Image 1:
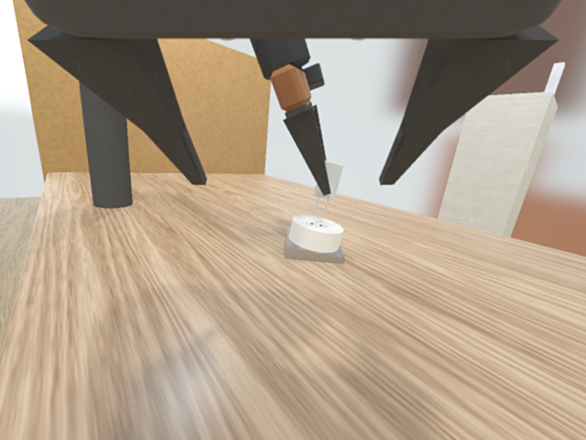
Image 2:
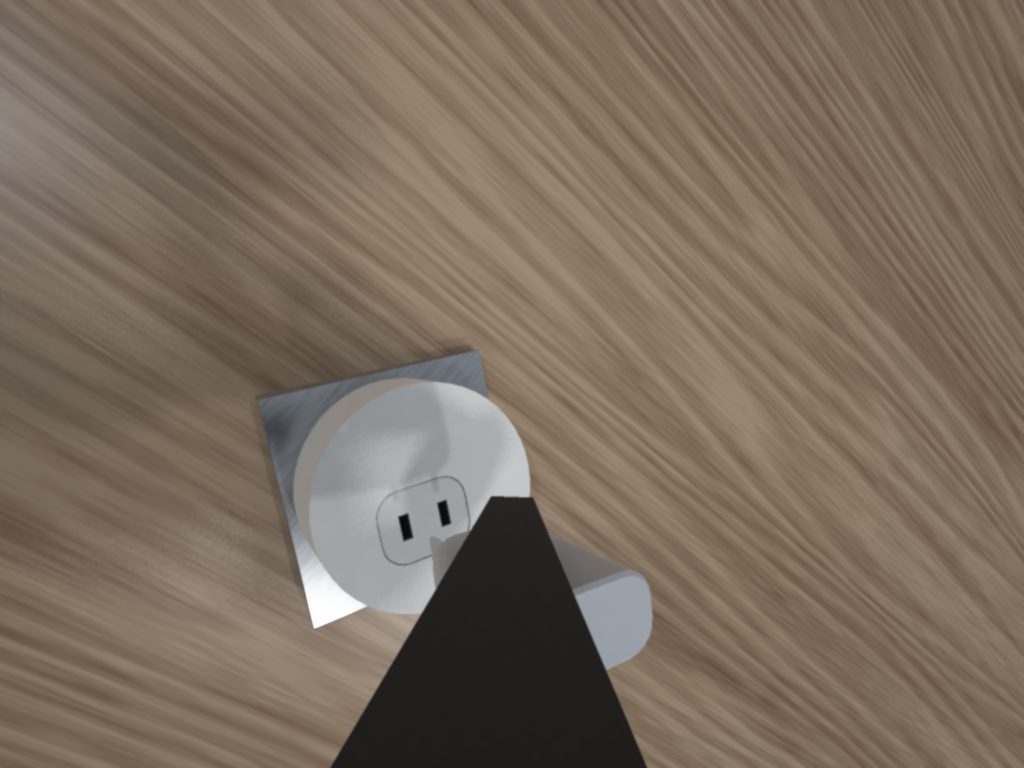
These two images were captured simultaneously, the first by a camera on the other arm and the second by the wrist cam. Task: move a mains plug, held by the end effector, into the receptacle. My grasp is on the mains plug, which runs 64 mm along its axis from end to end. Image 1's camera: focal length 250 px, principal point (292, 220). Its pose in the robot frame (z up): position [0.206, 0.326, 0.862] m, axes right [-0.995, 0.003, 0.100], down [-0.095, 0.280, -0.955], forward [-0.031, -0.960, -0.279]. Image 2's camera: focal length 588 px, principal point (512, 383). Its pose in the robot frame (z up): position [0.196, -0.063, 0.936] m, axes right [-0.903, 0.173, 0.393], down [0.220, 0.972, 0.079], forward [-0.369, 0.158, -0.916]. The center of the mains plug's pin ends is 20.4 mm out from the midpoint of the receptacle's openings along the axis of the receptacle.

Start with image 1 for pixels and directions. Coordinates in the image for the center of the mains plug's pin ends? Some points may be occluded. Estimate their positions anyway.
(320, 210)
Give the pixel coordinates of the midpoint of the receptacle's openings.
(316, 224)
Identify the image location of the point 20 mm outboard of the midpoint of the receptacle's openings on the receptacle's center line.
(319, 210)
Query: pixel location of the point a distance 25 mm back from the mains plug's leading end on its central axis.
(325, 192)
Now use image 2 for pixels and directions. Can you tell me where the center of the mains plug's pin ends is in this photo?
(454, 541)
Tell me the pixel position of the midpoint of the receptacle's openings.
(425, 520)
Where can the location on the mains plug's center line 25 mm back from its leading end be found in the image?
(497, 568)
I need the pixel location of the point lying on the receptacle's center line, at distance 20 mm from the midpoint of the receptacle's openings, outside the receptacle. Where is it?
(451, 538)
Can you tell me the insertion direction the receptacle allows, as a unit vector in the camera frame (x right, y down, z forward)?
[-0.49, -0.06, 0.87]
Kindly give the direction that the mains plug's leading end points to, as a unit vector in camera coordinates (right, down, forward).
[-0.49, -0.02, 0.87]
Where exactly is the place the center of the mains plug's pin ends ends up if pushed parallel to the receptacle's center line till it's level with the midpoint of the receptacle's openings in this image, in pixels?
(427, 522)
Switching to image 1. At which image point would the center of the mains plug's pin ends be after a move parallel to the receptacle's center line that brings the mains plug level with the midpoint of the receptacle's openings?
(316, 224)
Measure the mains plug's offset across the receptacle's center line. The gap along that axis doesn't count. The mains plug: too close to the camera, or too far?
Too close
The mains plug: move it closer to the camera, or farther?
Farther
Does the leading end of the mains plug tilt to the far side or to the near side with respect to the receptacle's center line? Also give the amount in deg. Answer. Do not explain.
2° to the near side
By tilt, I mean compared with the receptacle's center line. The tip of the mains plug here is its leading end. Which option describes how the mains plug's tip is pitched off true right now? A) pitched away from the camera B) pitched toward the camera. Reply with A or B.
B
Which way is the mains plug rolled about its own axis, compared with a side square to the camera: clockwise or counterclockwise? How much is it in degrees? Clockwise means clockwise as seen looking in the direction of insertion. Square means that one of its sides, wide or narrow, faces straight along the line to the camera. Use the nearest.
Can't tell exactly from this view: somewhere between 33° clockwise and 11° counterclockwise. I'd look again from closer, or from another side.
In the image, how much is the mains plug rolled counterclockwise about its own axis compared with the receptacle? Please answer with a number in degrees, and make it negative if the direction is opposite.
-6
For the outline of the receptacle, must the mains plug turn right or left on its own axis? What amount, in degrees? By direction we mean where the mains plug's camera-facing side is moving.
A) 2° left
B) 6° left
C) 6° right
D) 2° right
C
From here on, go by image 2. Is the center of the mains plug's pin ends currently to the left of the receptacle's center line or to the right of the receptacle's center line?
right
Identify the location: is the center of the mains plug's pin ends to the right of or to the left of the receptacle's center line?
right
